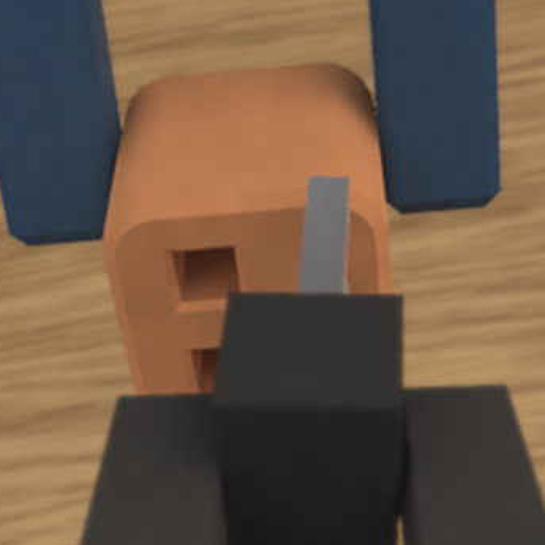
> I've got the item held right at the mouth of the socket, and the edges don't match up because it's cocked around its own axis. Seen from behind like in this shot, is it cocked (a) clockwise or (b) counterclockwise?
a

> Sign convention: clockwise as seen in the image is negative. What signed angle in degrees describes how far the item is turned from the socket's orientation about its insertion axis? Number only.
-4

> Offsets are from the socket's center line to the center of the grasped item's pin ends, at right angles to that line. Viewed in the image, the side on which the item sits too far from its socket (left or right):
Right

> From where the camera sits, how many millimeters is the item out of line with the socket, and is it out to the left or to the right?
10.9 mm, to the right

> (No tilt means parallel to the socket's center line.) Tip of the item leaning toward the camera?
Yes

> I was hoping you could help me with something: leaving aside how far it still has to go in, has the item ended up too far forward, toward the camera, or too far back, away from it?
forward

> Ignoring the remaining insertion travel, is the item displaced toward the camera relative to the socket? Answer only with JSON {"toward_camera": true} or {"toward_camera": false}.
{"toward_camera": true}

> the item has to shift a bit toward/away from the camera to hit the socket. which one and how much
away, 10.8 mm

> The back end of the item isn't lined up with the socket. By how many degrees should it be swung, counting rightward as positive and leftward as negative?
+4°
